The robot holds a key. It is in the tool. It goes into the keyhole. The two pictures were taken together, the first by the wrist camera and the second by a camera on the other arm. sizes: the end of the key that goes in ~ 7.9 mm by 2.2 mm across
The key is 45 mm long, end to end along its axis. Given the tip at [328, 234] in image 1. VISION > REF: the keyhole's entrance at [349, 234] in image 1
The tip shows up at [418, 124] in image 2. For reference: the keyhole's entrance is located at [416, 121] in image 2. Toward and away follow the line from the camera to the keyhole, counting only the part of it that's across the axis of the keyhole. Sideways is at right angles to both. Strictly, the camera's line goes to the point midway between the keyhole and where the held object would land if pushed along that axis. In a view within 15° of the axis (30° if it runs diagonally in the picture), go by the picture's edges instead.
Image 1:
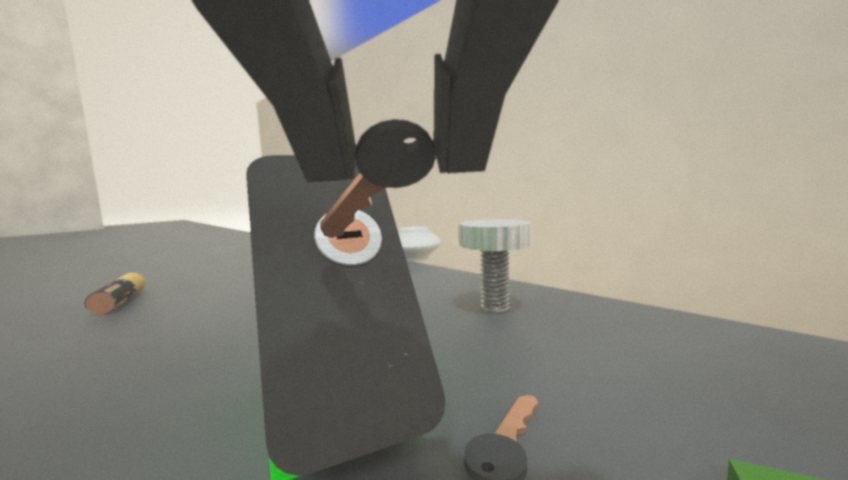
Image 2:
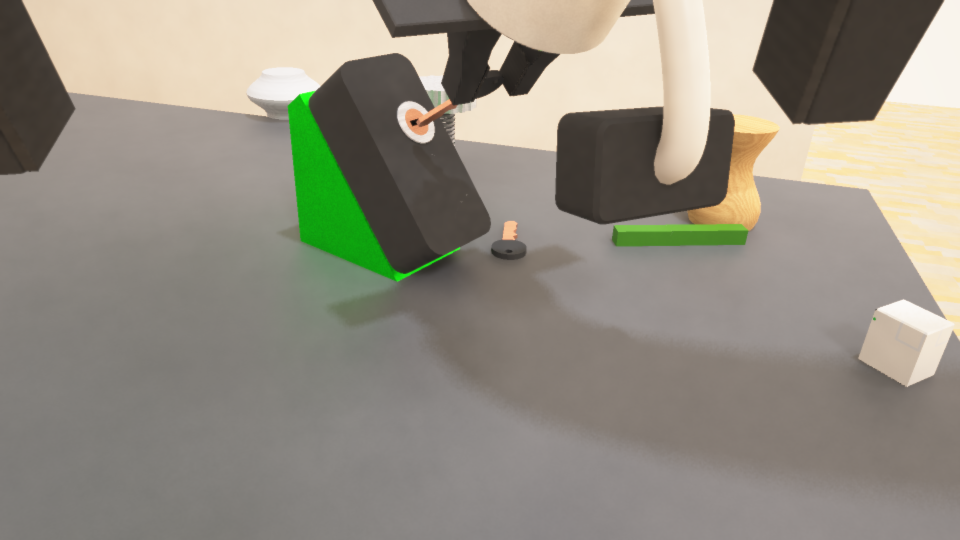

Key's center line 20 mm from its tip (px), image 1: [361, 195]
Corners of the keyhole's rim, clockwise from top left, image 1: [335, 232], [361, 229], [363, 237], [336, 239]
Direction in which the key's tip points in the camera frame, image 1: [-0.61, 0.50, 0.61]
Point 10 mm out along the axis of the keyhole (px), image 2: [429, 112]
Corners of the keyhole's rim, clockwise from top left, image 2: [409, 120], [421, 117], [424, 122], [412, 126]
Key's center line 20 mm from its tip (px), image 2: [453, 103]
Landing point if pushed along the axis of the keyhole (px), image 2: [408, 131]
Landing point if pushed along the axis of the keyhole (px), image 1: [326, 246]
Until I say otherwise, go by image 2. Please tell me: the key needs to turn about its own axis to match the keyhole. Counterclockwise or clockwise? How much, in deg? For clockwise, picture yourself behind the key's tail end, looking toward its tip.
11° counterclockwise
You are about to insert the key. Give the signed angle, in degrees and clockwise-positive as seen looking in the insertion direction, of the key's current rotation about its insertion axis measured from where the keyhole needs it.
+11°
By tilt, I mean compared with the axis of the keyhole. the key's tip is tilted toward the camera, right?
yes
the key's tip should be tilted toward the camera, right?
no
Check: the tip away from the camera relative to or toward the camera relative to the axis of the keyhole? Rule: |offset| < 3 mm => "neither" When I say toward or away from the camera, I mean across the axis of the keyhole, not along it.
Toward
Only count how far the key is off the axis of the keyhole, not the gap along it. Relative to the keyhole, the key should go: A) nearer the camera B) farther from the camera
B
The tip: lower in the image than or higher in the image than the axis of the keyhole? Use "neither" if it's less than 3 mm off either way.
neither
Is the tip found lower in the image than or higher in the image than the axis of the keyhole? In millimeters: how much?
1.5 mm lower
